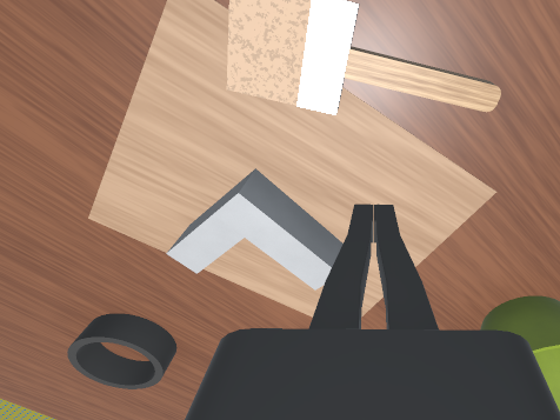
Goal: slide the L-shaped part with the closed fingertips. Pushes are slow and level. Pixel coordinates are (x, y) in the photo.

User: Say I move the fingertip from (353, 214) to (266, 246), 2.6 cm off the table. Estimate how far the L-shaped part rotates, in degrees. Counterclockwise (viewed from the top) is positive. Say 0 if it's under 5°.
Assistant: -18
